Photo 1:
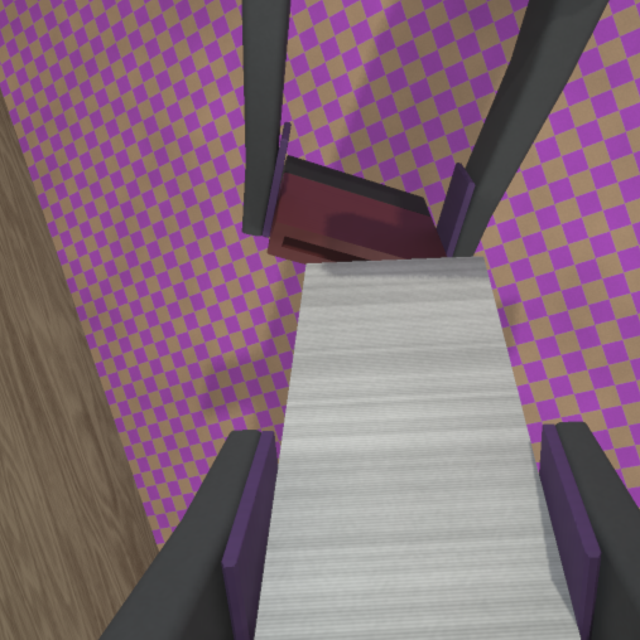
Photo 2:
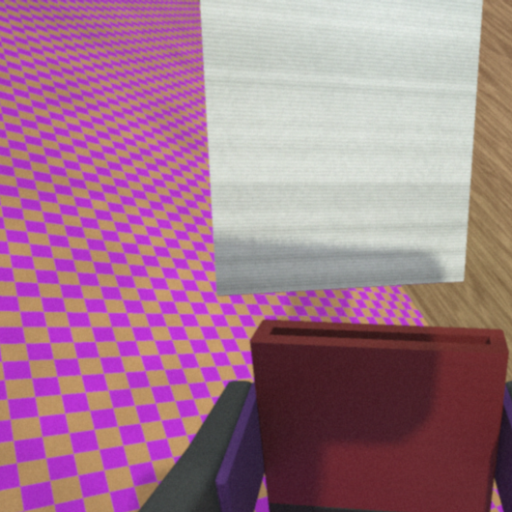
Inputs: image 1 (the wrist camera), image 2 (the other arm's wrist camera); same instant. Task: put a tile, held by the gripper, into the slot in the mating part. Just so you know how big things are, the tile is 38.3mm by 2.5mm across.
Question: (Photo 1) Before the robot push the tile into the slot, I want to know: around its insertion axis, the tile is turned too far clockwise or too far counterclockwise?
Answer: Too far counterclockwise
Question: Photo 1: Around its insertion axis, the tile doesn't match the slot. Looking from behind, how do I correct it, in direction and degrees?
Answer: Clockwise by 22°
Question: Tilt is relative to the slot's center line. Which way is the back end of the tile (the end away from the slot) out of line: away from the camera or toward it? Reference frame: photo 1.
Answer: Away from the camera
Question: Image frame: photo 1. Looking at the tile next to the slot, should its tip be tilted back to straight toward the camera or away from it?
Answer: Its tip should be tilted back away from the camera.
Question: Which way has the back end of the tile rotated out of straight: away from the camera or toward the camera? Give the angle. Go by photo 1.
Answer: Away from the camera, 8°
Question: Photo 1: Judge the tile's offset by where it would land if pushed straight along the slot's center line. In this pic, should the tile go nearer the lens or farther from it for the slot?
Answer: Farther
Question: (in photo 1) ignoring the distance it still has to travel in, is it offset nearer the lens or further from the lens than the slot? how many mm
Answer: nearer the lens, 4.6 mm
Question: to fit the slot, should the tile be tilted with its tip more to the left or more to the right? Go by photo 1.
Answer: left
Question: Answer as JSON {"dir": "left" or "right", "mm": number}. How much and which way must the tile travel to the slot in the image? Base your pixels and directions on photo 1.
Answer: {"dir": "left", "mm": 7.2}
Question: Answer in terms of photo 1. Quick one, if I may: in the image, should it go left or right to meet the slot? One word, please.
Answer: left
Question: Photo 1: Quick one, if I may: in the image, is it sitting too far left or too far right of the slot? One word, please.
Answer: right
